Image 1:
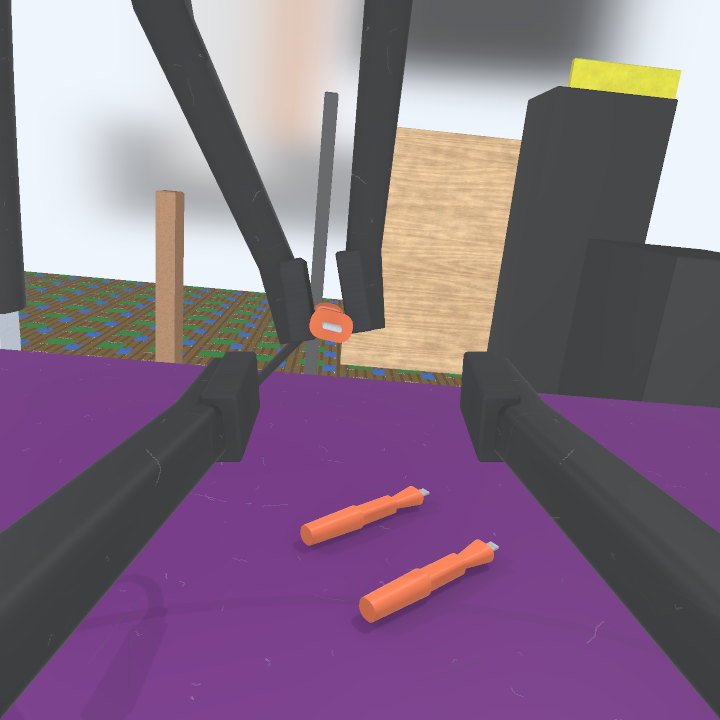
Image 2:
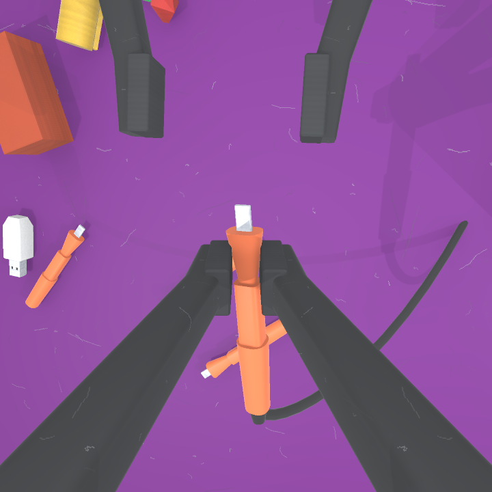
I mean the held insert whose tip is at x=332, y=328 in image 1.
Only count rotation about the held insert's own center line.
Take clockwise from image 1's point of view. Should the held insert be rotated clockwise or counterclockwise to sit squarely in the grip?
Counterclockwise

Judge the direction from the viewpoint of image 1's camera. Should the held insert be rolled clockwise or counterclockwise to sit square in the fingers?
Counterclockwise
